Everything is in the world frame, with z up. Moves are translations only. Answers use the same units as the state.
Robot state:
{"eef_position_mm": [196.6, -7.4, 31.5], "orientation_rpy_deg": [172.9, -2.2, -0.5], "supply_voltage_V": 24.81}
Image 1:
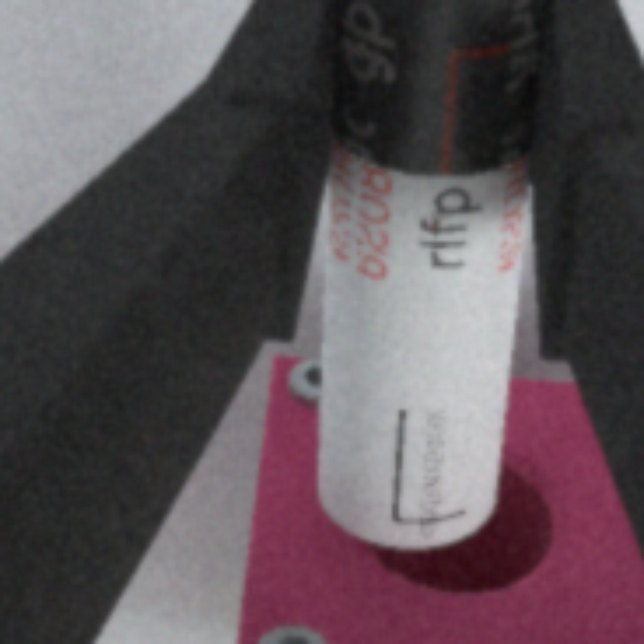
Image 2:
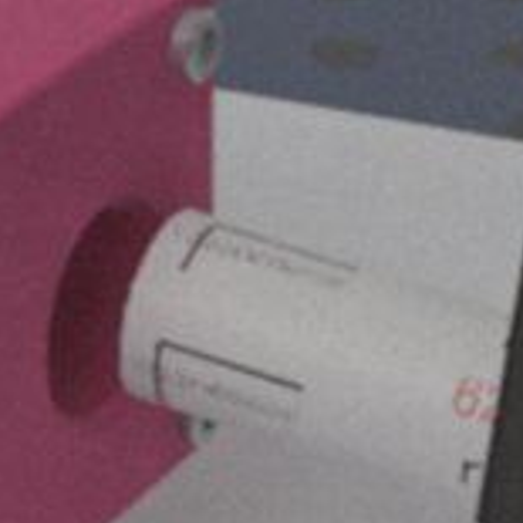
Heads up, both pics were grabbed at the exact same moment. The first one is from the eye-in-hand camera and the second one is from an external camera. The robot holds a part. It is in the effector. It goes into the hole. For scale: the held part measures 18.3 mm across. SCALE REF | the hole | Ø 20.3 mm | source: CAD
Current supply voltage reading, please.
24.81 V
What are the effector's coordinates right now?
[196.6, -7.4, 31.5]
